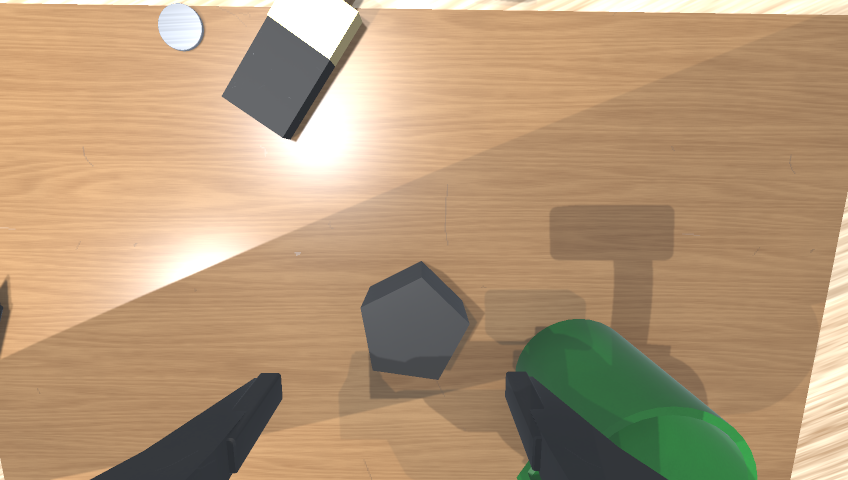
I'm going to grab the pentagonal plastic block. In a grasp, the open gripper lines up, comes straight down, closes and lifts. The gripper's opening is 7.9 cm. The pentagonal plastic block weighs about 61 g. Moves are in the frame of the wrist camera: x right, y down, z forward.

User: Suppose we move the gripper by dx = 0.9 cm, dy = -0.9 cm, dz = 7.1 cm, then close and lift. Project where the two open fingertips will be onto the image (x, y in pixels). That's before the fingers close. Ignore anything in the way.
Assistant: [347, 319] and [494, 319]

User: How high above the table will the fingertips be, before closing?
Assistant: 1.6 cm

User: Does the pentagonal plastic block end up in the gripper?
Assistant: Yes.

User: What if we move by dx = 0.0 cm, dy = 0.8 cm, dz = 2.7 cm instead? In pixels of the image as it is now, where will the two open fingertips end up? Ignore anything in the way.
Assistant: [305, 381] and [491, 380]

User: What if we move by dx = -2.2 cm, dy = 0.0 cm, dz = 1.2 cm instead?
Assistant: [237, 374] and [442, 373]

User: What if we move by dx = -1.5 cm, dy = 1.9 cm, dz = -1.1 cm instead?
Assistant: [222, 457] and [465, 455]

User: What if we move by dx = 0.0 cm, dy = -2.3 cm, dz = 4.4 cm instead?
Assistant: [316, 300] and [485, 299]

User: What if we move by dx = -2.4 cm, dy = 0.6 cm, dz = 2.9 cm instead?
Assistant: [251, 374] and [435, 373]

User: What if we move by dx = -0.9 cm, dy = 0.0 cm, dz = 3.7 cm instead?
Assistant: [293, 355] and [468, 353]

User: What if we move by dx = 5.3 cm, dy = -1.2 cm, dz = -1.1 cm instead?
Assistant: [433, 362] and [675, 361]

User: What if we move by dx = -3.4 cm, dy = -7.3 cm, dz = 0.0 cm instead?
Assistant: [185, 181] and [408, 180]
